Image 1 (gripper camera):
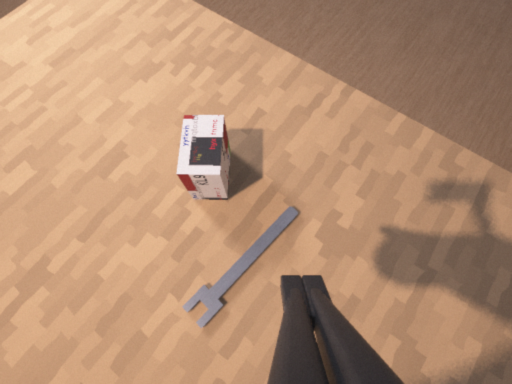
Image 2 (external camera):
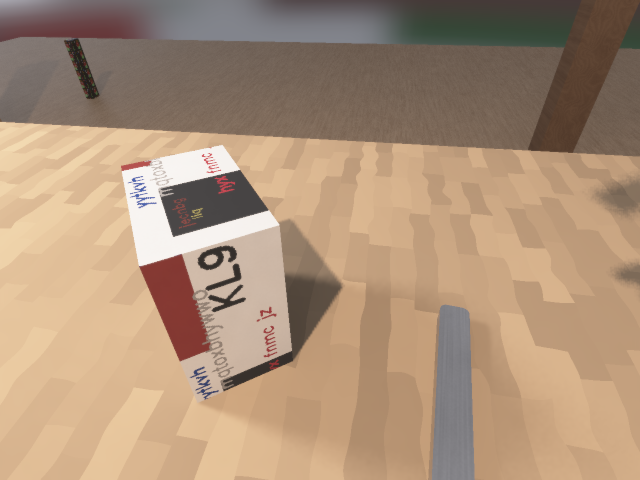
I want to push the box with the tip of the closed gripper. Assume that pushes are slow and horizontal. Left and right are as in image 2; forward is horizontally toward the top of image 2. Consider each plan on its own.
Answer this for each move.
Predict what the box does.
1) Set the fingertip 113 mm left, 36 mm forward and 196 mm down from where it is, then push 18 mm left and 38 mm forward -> It slides along with almost no turn.
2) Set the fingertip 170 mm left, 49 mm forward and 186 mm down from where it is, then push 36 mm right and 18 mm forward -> It slides, and turns counterclockwise by about 25° (seen from above).
